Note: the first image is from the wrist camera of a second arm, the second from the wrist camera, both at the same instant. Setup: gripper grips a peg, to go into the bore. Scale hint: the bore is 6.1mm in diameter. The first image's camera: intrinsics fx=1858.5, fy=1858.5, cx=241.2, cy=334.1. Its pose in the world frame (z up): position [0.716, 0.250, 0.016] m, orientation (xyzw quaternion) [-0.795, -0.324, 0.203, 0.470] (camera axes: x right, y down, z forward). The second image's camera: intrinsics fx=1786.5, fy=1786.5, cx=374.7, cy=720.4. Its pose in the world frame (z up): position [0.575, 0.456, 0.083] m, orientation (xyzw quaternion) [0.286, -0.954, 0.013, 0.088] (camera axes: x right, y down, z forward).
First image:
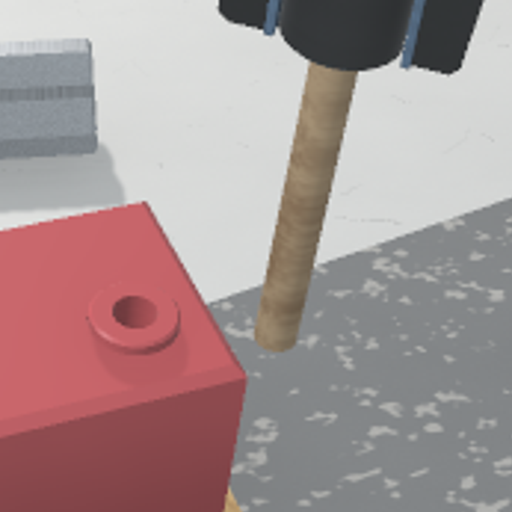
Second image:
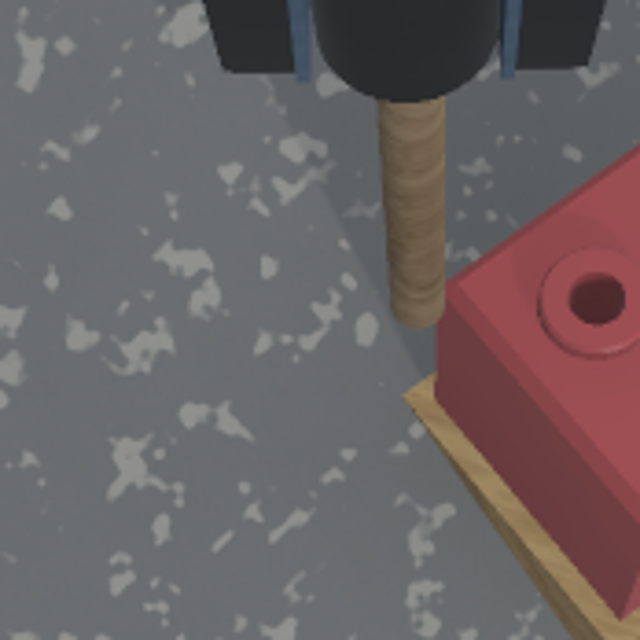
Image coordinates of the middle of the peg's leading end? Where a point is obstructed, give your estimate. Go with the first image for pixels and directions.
[275, 336]

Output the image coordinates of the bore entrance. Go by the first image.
[135, 312]

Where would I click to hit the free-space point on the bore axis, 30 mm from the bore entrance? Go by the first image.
[154, 137]

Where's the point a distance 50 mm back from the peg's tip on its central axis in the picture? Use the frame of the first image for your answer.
[342, 25]

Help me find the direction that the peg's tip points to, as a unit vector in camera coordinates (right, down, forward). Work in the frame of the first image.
[-0.14, 0.70, 0.70]

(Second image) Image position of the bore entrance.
[596, 298]

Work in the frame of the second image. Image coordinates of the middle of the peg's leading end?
[417, 303]

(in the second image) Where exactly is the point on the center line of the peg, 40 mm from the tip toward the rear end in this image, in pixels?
[409, 86]

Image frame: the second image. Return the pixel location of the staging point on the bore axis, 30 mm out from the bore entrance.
[630, 140]

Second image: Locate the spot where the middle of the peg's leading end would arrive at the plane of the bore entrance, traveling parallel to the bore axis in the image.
[417, 308]

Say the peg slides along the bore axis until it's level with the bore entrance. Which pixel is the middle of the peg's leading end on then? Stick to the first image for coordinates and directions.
[274, 342]

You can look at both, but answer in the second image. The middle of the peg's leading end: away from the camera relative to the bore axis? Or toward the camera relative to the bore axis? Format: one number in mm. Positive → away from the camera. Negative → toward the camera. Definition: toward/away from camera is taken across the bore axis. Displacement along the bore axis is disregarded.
-3.2

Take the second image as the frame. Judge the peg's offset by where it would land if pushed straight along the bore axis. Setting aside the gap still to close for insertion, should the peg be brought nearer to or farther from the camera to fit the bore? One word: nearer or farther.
farther

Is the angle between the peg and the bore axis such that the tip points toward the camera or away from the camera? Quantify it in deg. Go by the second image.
Away, 1°

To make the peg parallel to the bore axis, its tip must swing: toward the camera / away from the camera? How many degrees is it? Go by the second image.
Toward, 1°

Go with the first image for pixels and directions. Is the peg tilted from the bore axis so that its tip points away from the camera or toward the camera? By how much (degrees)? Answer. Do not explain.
Toward, 1°
